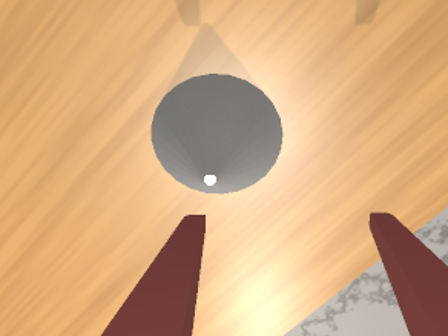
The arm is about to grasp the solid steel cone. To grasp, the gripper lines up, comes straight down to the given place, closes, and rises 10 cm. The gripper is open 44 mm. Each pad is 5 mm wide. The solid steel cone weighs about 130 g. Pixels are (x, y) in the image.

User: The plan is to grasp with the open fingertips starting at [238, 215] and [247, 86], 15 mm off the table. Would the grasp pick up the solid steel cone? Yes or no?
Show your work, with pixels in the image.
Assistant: Way in: clear.
The fingers overlap it by 7 mm from their tips.
They meet a corner or a slope.
That's too steep for friction to hold.
Answer: No
